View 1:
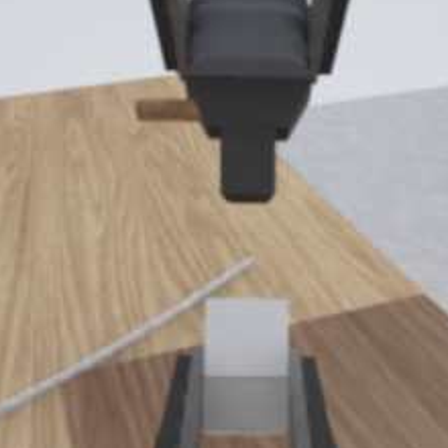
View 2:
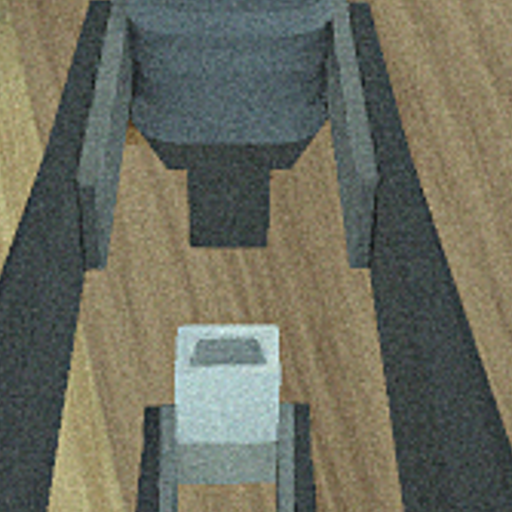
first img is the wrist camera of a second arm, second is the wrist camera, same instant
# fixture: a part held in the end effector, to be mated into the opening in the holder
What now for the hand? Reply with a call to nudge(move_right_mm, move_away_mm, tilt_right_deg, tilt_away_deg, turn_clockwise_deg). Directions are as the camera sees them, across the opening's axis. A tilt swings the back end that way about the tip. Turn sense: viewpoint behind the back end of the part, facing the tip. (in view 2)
nudge(0.0, 0.0, 0, 0, 0)
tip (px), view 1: (247, 198)
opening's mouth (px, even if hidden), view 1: (246, 305)
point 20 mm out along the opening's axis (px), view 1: (247, 203)
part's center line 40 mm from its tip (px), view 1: (249, 10)
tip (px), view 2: (228, 236)
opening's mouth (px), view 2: (227, 349)
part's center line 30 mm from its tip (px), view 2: (230, 45)
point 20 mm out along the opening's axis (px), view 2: (228, 242)
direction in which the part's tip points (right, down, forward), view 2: [-0.04, 0.87, 0.50]
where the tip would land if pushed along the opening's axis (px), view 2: (227, 349)
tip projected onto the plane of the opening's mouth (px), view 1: (246, 305)
